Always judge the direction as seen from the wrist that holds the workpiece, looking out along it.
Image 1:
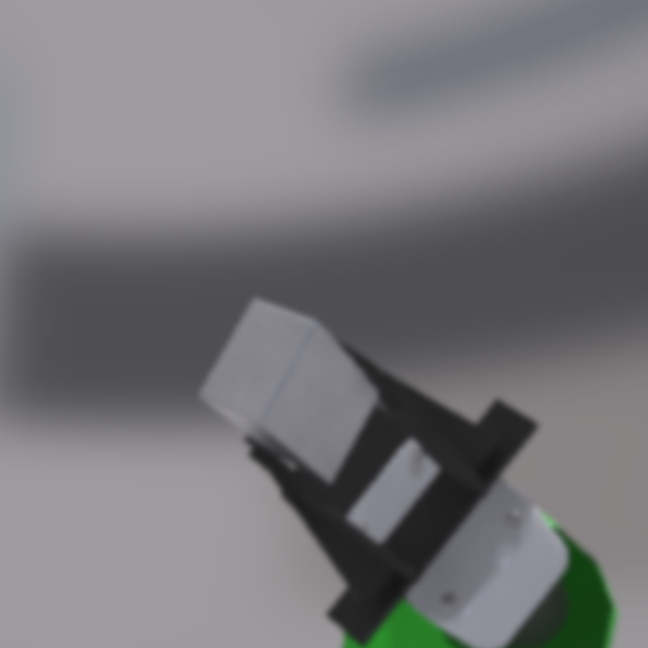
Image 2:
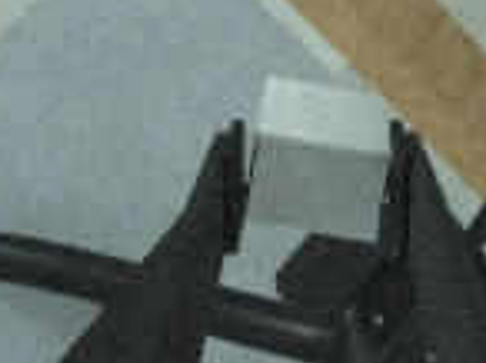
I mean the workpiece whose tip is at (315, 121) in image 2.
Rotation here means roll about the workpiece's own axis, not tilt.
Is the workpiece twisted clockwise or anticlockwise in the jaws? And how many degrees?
clockwise, 10.5°
